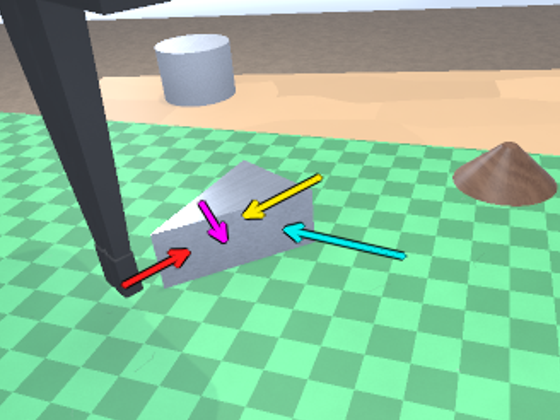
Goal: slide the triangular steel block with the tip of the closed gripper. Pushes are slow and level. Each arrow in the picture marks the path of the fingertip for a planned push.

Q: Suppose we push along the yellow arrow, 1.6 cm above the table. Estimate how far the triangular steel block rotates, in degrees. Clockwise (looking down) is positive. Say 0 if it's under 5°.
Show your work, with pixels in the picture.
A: The push goes from [319, 177] to [246, 215].
In the picture, it goes mostly left.
The center of mass is at [242, 218].
The push's line passes through the center of mass.
Pushing left, through the center of mass, slides it with almost no turn.
Answer: 0
